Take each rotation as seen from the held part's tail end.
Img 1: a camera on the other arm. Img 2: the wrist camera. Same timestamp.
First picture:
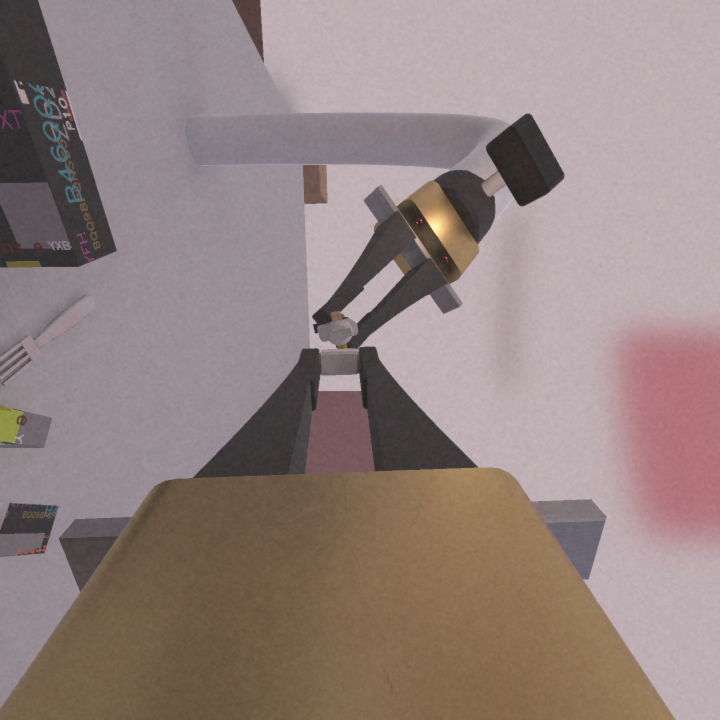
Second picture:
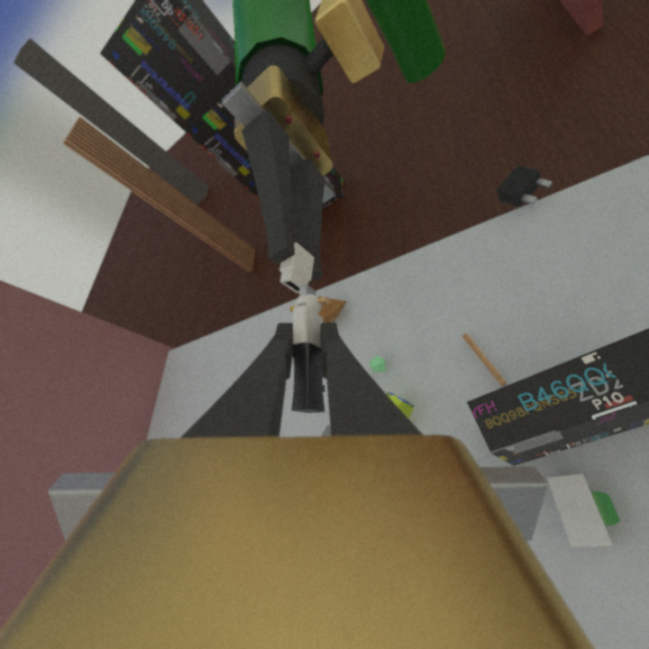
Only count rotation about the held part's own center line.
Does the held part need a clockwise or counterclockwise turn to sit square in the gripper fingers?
Clockwise

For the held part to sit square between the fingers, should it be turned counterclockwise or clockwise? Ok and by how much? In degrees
Clockwise, 27 deg
